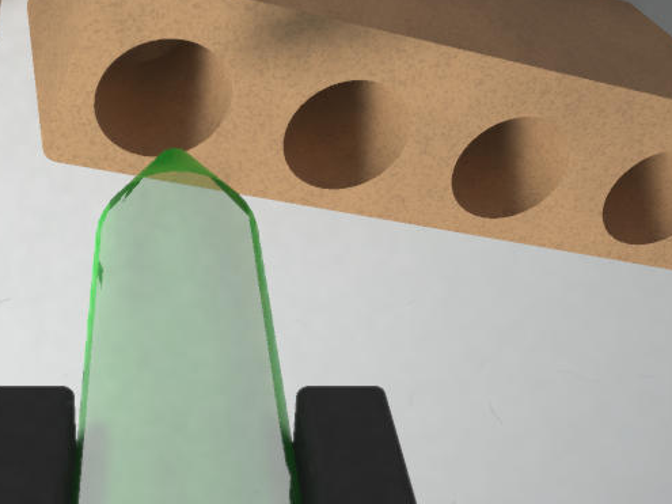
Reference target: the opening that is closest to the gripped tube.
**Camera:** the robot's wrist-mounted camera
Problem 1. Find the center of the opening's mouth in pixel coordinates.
(163, 99)
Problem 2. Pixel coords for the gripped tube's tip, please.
(174, 163)
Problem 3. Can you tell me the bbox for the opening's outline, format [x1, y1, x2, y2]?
[94, 38, 232, 156]
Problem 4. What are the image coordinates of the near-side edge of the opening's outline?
(146, 42)
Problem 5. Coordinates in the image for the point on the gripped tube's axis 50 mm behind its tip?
(181, 361)
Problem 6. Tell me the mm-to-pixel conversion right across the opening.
5.0
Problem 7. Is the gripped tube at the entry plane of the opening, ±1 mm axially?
No
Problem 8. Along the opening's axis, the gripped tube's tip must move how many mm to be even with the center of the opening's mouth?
22.4 mm
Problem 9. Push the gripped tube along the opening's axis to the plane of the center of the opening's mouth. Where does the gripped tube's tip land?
(154, 95)
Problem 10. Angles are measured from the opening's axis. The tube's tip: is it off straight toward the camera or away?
Away, by 7.6°.
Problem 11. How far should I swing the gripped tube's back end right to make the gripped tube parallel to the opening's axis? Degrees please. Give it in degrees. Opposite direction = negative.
7.6
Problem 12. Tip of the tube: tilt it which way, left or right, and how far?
7.6° to the left
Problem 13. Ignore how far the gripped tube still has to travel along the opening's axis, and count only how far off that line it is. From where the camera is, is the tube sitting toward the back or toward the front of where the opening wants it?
front
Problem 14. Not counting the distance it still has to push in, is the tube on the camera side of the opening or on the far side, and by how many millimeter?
On the camera side, 1.5 mm.
